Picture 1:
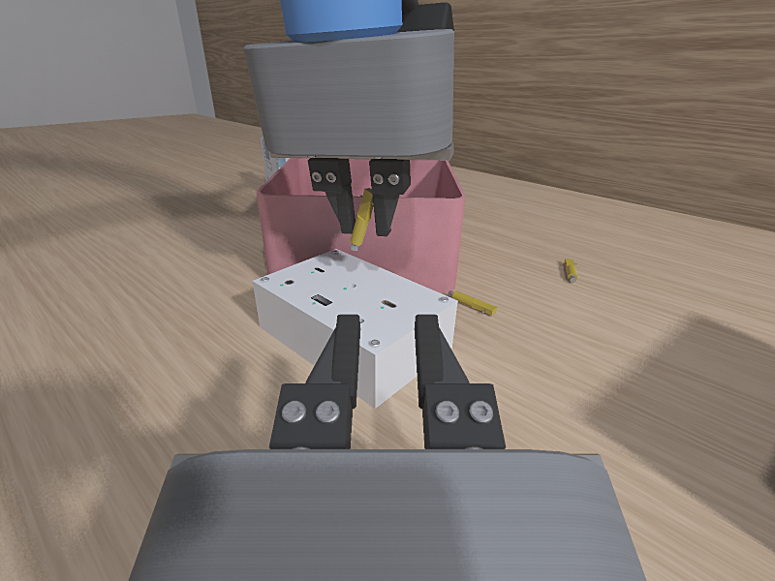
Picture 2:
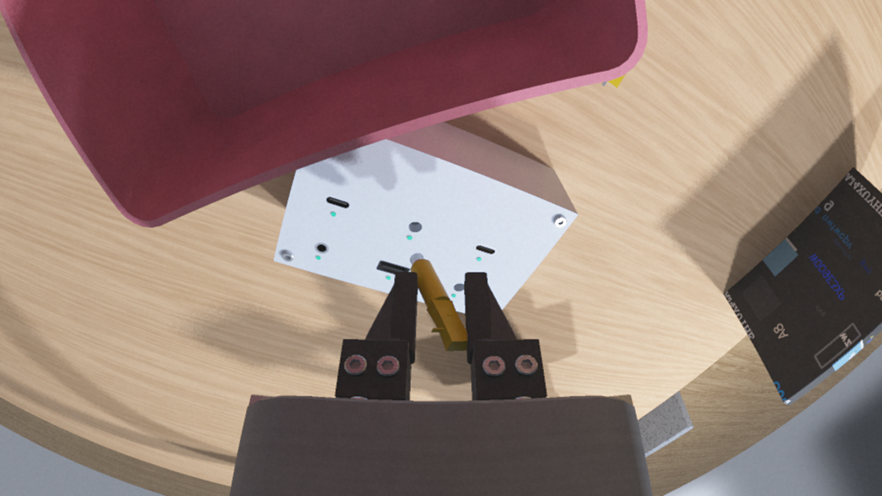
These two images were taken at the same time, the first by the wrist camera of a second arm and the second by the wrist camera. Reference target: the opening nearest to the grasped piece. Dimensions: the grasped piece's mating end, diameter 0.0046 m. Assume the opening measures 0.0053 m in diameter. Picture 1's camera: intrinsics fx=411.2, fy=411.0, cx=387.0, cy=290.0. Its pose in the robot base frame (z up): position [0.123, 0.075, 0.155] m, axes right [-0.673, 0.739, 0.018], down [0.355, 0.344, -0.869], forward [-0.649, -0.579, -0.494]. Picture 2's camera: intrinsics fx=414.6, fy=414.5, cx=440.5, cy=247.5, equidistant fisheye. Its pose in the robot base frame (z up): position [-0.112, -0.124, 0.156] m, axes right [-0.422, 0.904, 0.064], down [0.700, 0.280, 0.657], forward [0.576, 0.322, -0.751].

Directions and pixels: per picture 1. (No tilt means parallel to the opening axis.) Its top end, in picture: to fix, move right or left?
left
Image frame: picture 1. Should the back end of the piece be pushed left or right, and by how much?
Left, 16°
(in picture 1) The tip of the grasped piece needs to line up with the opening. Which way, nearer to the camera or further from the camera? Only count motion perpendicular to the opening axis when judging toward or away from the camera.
nearer
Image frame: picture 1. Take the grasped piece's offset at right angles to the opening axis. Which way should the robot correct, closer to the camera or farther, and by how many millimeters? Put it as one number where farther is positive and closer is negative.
-4.3 mm
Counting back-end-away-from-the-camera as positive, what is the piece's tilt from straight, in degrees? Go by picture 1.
-7 degrees
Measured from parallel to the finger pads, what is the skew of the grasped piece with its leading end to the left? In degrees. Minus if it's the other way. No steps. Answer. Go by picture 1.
21
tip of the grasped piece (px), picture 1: [354, 248]
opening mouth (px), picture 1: [351, 285]
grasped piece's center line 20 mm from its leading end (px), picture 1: [363, 219]
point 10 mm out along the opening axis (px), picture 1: [351, 271]
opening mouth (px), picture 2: [415, 227]
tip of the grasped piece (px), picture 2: [416, 258]
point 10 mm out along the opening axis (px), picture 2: [415, 244]
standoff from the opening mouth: 22.3 mm
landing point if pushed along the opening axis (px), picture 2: [415, 217]
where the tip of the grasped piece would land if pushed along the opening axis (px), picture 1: [354, 282]
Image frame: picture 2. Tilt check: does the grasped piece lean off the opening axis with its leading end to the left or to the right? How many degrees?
left, 17°
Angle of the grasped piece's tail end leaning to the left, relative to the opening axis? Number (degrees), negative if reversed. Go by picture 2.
-17
